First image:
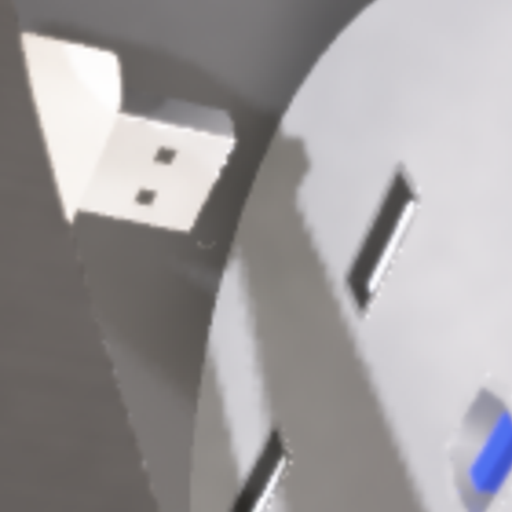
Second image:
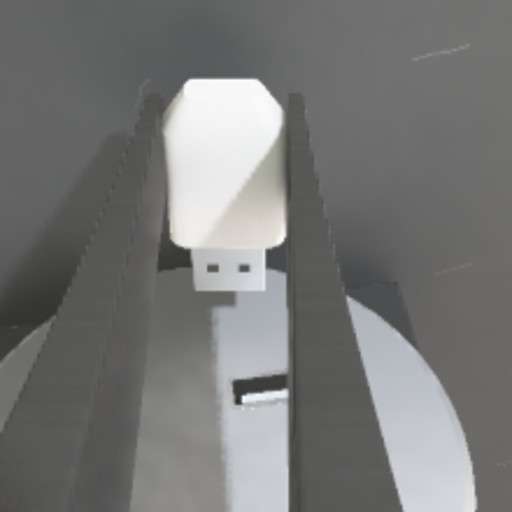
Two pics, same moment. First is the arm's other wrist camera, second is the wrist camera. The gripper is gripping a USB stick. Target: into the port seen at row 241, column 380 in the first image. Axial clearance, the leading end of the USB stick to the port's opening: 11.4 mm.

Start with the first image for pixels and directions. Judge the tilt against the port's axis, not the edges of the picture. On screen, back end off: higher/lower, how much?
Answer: Higher, 3°
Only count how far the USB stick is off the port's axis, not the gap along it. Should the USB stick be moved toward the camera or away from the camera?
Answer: toward the camera
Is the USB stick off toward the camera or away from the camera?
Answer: away from the camera
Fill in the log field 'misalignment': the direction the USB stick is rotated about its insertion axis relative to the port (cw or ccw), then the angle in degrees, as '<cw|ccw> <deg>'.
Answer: cw 8
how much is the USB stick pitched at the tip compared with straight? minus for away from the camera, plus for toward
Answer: +2°
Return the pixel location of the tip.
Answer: (209, 173)
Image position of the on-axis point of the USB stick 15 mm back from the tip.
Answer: (58, 139)
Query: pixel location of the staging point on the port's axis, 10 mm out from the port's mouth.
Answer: (279, 225)
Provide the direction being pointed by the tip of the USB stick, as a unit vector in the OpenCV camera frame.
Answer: [0.96, 0.21, 0.18]
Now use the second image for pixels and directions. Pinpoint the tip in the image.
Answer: (230, 281)
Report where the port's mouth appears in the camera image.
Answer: (269, 388)
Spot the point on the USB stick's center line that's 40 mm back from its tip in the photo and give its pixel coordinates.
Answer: (223, 91)
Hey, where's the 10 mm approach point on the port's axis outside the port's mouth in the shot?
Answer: (269, 353)
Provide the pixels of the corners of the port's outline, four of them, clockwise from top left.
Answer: (231, 380), (303, 371), (308, 396), (234, 405)
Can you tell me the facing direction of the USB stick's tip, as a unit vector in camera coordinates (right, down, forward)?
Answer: [-0.01, 0.78, 0.63]
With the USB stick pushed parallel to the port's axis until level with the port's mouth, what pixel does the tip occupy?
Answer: (232, 322)
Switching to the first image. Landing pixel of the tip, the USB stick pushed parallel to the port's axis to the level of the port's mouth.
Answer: (317, 191)
